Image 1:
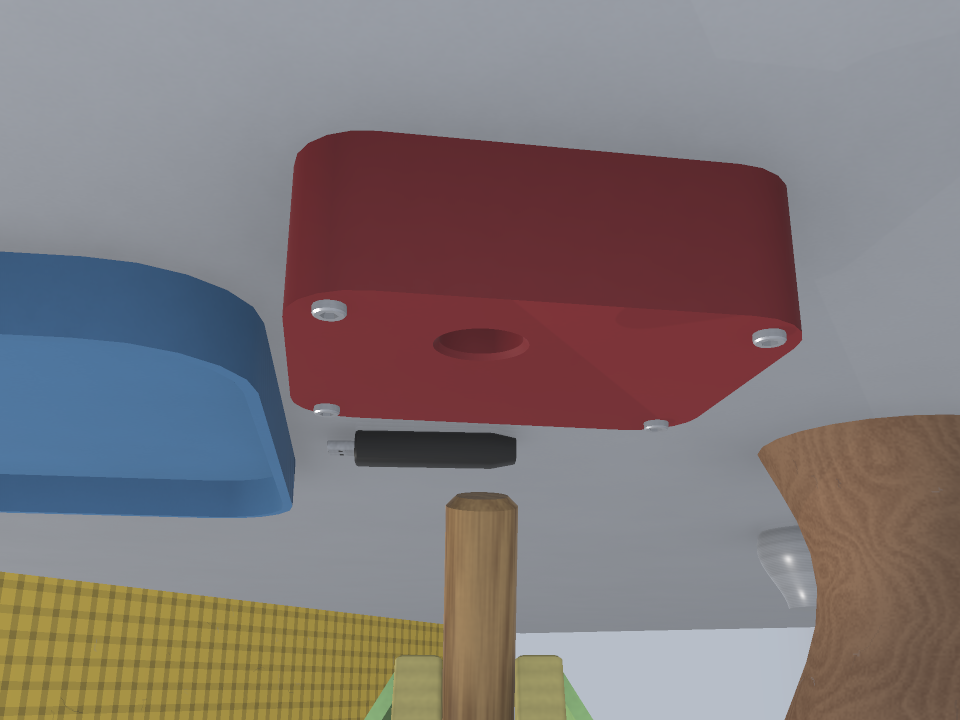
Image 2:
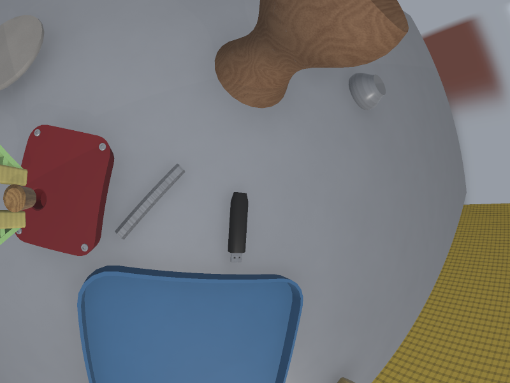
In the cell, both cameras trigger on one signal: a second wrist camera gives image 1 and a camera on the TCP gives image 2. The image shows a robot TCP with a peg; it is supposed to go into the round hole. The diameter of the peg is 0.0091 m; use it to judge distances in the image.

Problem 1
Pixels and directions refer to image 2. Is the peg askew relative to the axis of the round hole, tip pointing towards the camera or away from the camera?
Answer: Away
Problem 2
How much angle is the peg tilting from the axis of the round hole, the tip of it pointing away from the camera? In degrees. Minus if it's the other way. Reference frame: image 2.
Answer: 19
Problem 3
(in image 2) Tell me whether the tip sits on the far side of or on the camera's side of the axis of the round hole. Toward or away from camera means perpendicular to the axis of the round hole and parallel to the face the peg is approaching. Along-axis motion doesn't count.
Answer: Camera's side
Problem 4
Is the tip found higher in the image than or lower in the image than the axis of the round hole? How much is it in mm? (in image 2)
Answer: 0 mm
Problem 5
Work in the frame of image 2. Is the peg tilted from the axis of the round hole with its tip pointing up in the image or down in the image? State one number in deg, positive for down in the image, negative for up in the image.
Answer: -1
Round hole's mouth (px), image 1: [481, 345]
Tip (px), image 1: [482, 495]
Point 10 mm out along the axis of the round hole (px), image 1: [480, 421]
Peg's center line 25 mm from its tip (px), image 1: [478, 694]
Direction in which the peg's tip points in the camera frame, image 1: [0.02, -1.00, -0.01]
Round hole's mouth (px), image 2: [37, 198]
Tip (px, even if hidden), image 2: [28, 197]
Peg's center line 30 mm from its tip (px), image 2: [15, 198]
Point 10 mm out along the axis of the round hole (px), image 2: [29, 198]
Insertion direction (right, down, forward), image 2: [-0.47, 0.04, 0.88]
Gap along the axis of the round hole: 19 mm
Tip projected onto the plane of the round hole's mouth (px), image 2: [43, 198]
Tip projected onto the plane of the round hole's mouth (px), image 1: [483, 355]
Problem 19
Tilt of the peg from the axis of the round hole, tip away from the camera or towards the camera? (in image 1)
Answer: Towards
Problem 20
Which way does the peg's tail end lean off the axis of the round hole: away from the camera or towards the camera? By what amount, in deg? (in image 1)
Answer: Away, 19°
